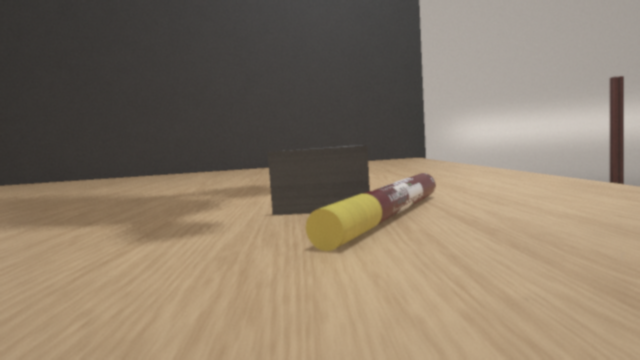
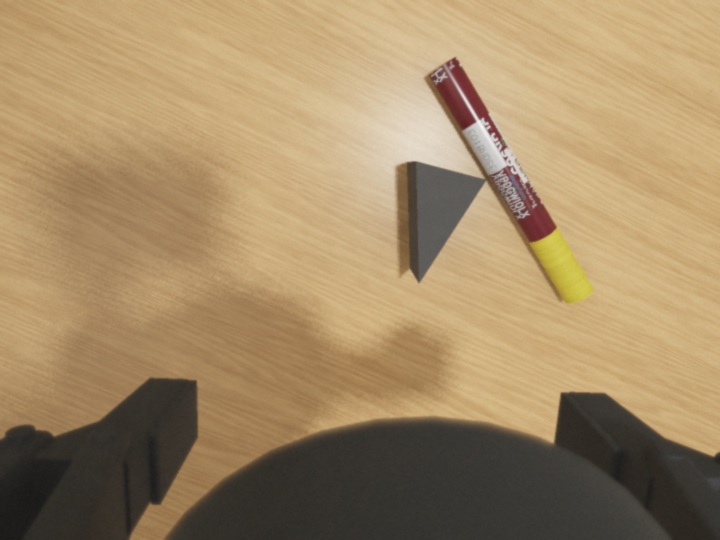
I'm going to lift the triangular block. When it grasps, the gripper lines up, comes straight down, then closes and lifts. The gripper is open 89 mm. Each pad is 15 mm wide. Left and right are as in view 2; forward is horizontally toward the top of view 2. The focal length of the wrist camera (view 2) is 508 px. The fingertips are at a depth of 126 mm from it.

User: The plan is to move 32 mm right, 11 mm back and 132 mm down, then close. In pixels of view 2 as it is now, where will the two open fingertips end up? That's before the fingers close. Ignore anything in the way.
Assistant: (338, 306) and (512, 313)

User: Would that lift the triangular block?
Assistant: No
